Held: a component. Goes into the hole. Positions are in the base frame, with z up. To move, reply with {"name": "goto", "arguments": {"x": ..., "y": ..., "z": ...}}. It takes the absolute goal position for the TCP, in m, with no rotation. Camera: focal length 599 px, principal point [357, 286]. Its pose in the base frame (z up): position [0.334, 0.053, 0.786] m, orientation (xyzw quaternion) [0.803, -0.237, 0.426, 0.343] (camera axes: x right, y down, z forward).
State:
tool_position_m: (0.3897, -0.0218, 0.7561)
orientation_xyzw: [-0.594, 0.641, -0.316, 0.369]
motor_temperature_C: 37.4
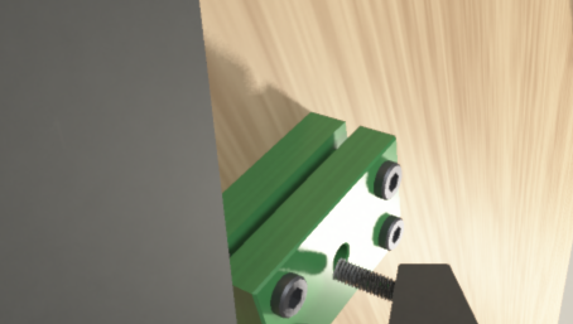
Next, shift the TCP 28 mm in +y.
{"name": "goto", "arguments": {"x": 0.3897, "y": 0.0062, "z": 0.7561}}
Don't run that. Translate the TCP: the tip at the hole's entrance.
{"name": "goto", "arguments": {"x": 0.3934, "y": -0.0234, "z": 0.7545}}
